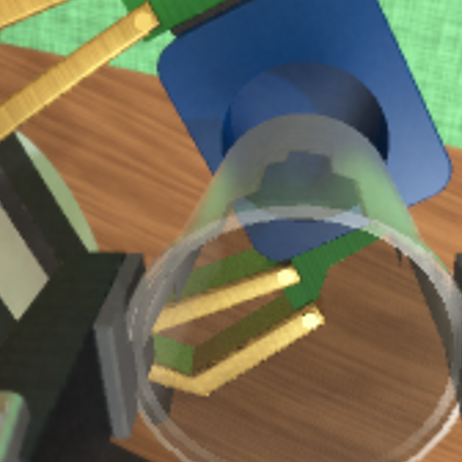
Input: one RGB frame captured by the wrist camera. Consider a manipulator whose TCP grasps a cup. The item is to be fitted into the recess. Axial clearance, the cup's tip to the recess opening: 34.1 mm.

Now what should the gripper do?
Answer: It's lined up and straight, so push it straight in.
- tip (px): (303, 199)
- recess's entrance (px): (305, 144)
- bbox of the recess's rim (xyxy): [221, 61, 389, 221]
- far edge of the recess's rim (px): (302, 221)
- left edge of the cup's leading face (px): (214, 196)
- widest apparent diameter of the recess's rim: 168 px
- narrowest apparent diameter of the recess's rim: 159 px
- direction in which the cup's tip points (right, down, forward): [0.00, -0.39, 0.92]
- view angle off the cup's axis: 22°
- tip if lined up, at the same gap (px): (303, 199)
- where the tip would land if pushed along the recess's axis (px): (305, 144)
